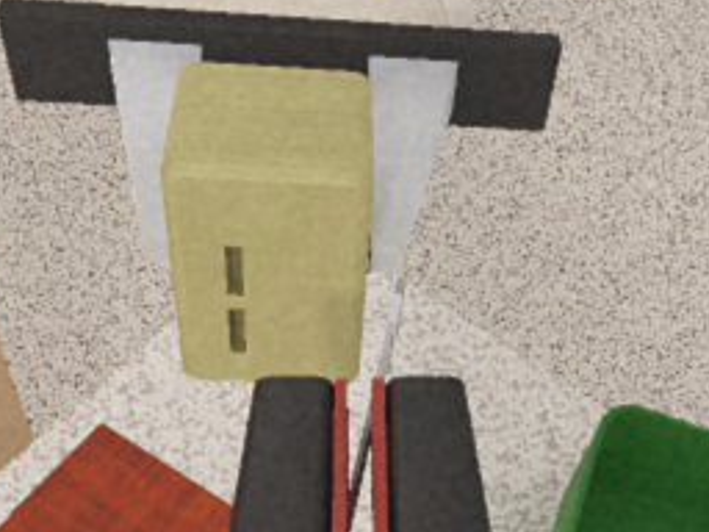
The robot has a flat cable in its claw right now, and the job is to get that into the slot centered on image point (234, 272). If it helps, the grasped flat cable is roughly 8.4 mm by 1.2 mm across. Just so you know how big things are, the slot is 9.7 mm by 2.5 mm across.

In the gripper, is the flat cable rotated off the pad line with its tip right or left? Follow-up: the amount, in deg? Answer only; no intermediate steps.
Right, 9°
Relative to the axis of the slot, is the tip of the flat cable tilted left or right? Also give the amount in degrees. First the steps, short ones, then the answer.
Tip at (398, 302)
30 mm back along its center line: (363, 451)
If it were straight, that would be at (405, 477)
The difference has a component of 44.0 px left
At about 8.55 px/mm, that's 44.0 / 8.55 = 5.1 mm
Its back end leans asin(5.1 / 30) = 10° that way, so its tip points right
=> Right, 10°
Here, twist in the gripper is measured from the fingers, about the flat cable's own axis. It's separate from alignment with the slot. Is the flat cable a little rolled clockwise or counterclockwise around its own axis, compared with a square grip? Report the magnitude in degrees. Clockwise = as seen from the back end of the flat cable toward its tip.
Clockwise, 5°
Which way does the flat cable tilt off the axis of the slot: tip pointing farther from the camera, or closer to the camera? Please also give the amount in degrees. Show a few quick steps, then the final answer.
If it were straight, the flat cable would be seen about 43° from end-on
It's seen about 35° from end-on
Its back end leans 43 - 35 = 8° closer to the camera, so its tip points farther from the camera
=> Farther, 8°
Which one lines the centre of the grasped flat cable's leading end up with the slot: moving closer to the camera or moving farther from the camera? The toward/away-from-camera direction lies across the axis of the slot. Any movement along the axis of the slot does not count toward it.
Farther
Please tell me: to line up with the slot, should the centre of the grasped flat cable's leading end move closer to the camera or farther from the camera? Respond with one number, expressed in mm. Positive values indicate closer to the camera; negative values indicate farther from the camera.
-9.4
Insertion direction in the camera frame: [-0.03, -0.78, 0.62]
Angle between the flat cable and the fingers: 12°
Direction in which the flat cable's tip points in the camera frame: [0.13, -0.68, 0.72]
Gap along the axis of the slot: 14.8 mm
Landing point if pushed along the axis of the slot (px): (395, 232)
